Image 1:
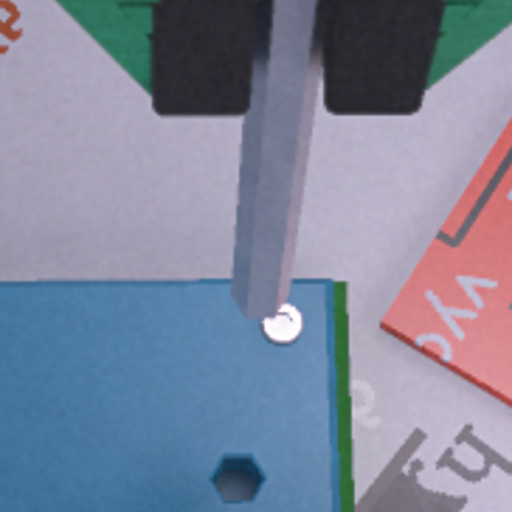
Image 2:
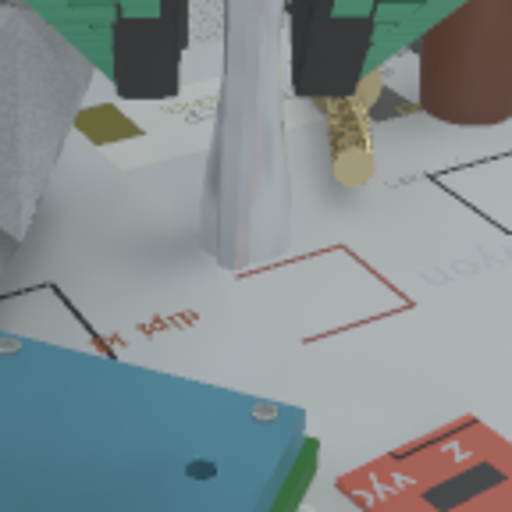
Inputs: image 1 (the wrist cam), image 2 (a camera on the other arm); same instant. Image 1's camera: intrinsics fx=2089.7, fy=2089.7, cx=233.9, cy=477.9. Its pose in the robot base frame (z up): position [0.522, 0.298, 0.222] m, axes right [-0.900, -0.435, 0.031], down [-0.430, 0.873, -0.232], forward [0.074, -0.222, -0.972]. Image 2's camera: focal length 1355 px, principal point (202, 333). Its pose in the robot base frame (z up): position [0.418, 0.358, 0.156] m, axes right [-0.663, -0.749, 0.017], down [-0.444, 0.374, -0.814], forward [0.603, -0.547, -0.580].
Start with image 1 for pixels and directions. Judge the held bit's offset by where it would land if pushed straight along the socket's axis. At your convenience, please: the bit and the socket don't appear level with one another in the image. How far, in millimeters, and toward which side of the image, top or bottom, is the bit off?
Toward the top, 8 mm
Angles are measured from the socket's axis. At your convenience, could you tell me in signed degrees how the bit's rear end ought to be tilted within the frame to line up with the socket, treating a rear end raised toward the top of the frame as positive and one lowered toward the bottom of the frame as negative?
-2°
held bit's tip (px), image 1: (259, 296)
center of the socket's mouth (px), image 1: (237, 477)
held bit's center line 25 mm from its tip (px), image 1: (272, 178)
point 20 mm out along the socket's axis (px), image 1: (245, 427)
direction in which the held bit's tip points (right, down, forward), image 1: [-0.03, 0.27, 0.96]
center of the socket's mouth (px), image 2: (201, 468)
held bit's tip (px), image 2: (231, 263)
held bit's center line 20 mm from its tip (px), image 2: (237, 138)
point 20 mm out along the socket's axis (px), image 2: (203, 366)
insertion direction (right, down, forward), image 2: [-0.02, 0.81, 0.58]
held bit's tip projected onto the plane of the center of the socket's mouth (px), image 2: (225, 438)
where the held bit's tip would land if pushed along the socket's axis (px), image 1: (245, 399)
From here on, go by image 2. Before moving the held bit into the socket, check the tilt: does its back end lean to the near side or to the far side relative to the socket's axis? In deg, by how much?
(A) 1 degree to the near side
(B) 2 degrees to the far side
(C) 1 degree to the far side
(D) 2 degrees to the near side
B
